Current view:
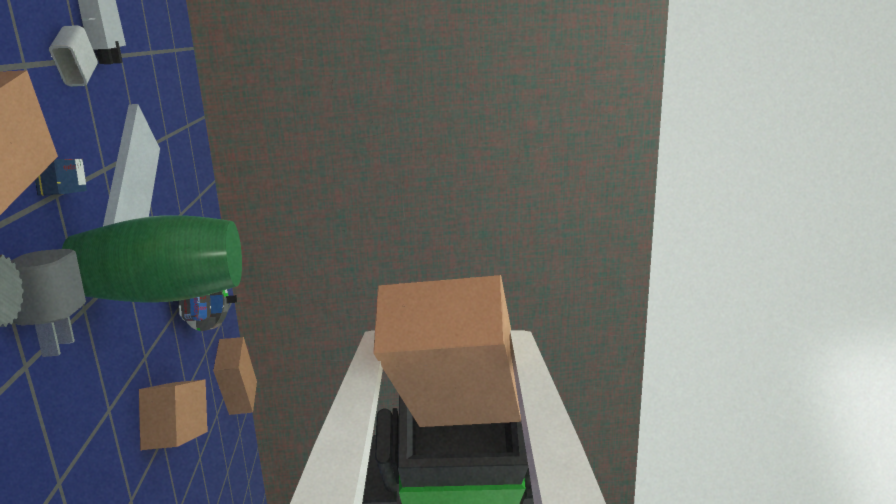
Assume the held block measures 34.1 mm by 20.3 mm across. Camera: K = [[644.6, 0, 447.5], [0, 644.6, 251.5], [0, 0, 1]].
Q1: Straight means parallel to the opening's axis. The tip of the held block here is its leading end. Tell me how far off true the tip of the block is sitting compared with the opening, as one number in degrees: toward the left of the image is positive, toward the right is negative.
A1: -9.3°
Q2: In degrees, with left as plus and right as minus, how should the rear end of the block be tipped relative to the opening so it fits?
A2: -9.3°
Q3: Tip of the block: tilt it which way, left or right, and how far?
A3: 9.3° to the left
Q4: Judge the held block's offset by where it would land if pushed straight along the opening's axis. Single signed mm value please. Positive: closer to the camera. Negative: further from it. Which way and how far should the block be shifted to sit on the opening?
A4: 0.9
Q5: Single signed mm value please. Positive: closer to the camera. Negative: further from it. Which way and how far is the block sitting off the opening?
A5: -0.9
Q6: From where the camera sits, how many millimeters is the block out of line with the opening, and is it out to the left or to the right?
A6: 2.1 mm, to the right
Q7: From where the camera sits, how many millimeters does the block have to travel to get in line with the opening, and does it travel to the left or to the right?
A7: 2.1 mm, to the left
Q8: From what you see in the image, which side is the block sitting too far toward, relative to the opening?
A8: The right
